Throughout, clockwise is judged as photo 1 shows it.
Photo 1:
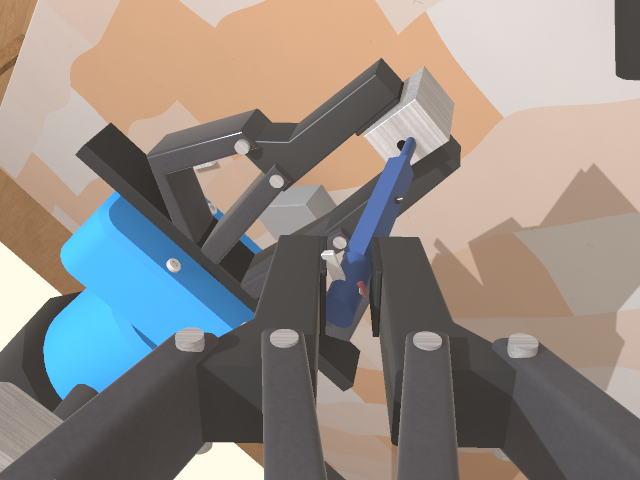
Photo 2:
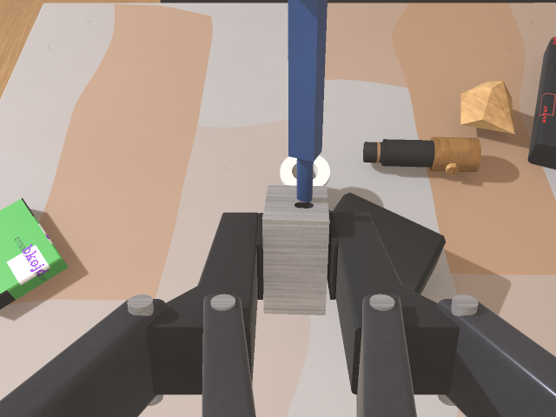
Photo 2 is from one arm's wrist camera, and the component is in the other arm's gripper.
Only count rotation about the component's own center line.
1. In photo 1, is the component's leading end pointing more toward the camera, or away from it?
Away
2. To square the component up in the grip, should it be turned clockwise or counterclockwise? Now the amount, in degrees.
22° clockwise
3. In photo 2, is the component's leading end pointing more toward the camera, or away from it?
Away
